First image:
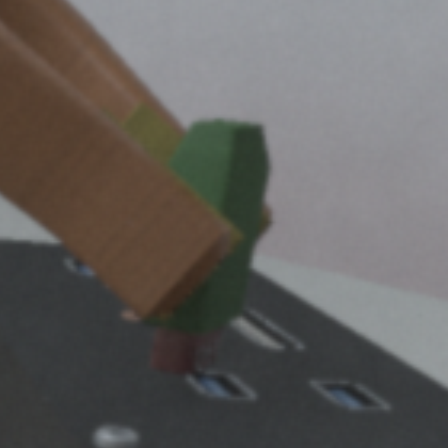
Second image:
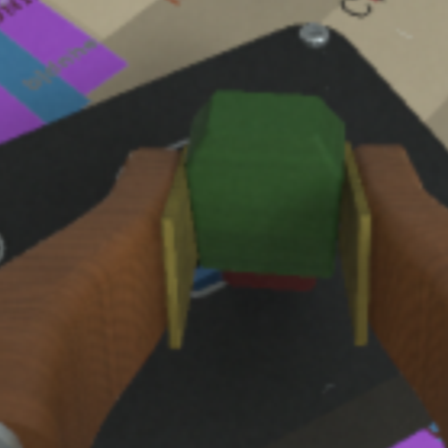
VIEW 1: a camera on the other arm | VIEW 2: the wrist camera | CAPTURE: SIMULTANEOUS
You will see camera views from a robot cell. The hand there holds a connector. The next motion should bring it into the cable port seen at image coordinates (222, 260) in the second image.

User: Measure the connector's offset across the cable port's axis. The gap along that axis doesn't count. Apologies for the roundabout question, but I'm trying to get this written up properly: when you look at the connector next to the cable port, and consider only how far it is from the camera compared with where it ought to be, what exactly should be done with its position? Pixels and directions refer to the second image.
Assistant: Move it farther from the camera

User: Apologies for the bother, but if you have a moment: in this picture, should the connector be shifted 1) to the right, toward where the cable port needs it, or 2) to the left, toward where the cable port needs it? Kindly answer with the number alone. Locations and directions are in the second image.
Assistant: 2

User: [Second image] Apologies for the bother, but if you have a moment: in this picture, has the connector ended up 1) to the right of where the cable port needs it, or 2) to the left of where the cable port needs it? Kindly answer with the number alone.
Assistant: 1

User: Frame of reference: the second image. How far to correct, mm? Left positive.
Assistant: 7.2 mm

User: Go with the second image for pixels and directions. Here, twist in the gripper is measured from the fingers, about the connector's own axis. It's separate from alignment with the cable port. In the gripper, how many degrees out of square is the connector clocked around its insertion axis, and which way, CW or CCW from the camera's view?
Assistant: 6° CW

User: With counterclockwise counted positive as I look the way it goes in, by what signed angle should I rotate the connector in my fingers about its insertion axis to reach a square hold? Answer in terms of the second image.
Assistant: 6°

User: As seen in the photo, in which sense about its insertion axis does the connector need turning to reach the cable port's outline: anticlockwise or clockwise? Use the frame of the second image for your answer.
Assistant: anticlockwise

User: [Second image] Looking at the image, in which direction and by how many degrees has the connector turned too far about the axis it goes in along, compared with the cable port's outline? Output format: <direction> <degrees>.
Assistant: clockwise 35

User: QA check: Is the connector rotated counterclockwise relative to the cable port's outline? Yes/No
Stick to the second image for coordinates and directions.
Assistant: No
